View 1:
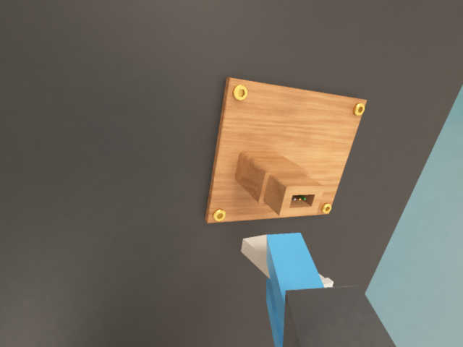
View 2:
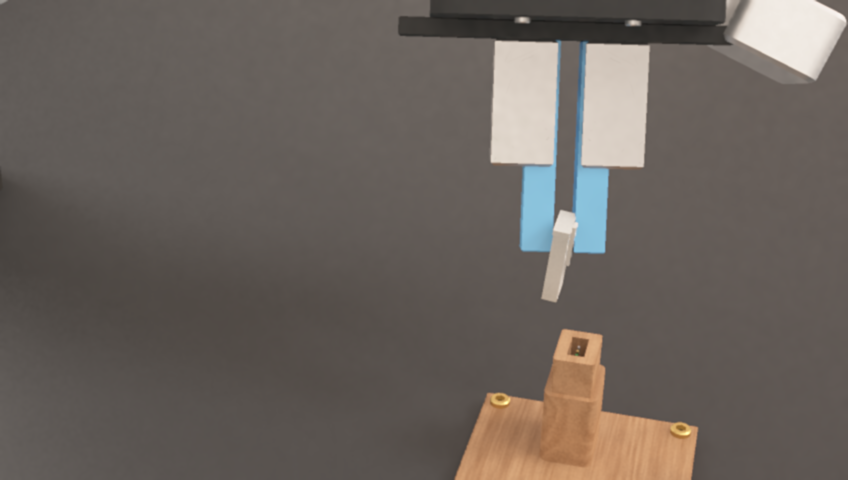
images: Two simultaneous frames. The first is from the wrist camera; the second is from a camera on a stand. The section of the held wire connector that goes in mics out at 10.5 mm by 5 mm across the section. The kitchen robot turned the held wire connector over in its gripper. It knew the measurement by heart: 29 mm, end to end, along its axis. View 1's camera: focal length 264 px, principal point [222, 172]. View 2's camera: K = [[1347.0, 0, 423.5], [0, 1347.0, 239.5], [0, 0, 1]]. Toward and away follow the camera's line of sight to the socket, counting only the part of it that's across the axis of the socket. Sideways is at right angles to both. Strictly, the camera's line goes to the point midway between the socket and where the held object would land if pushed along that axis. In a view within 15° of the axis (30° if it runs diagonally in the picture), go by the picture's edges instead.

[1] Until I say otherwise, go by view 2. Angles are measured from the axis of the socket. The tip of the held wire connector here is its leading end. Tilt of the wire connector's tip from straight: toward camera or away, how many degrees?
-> Away, 8°
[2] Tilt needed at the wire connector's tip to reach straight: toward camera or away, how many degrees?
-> Toward, 8°
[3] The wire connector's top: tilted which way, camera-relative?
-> Toward the camera.
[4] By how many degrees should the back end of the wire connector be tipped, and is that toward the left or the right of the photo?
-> 5°, toward the left.
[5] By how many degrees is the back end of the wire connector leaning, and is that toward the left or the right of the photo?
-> 5°, toward the right.
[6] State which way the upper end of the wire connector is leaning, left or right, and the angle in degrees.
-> Right, 5 degrees
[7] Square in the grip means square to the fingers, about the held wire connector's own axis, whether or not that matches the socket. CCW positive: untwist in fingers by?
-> +15°
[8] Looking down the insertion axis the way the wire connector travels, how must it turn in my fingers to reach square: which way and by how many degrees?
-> Counterclockwise, 15 degrees
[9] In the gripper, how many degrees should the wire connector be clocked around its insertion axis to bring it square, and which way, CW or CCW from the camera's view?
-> 15° CCW
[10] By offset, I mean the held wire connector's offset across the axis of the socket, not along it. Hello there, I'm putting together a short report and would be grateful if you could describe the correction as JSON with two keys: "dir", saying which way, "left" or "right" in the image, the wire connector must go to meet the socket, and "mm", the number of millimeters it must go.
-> {"dir": "right", "mm": 10.0}
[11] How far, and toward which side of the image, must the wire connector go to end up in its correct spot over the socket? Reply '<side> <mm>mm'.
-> right 10.0mm
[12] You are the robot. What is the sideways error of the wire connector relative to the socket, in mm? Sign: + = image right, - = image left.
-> -10.0 mm
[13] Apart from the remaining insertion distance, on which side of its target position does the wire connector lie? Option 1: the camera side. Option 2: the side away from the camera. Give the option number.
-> 2
